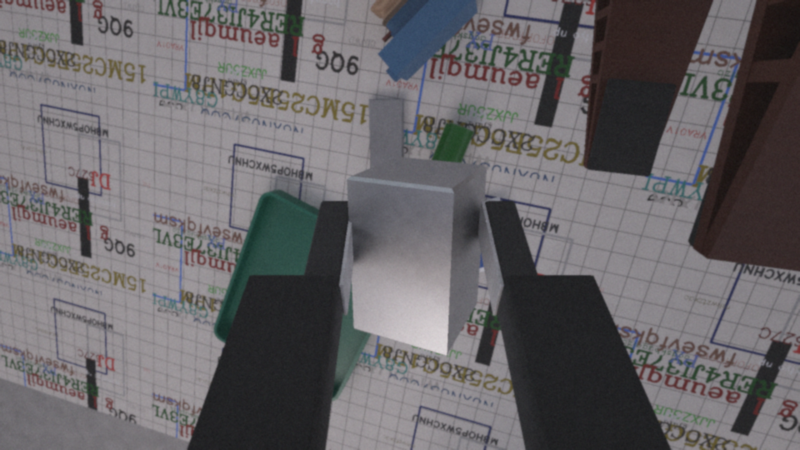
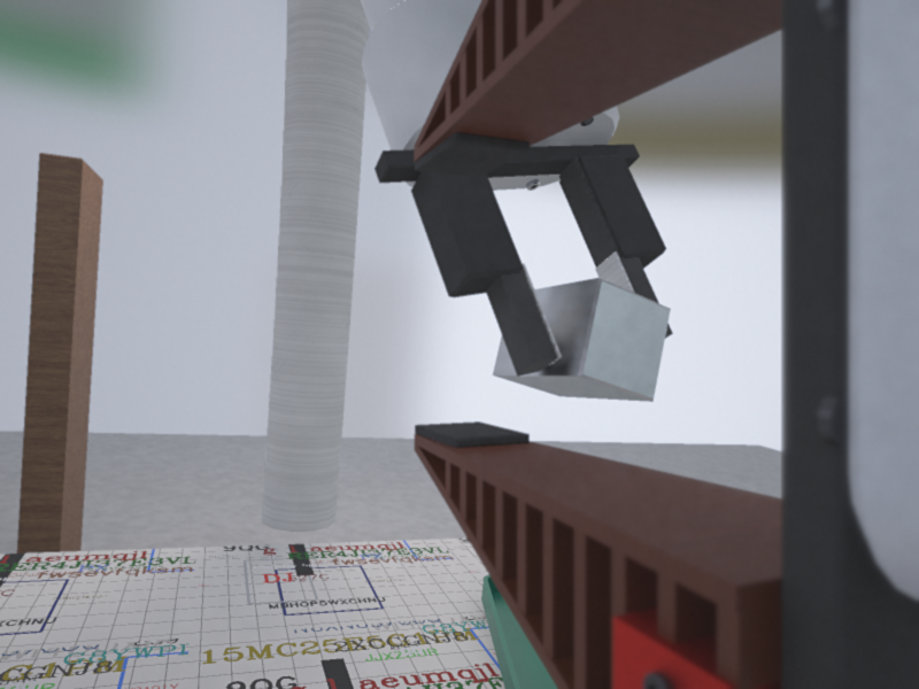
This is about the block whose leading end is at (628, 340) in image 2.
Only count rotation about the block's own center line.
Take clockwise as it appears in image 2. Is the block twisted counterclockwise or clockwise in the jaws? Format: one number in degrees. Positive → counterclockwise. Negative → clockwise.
-25.5

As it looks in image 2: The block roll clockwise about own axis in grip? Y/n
Yes
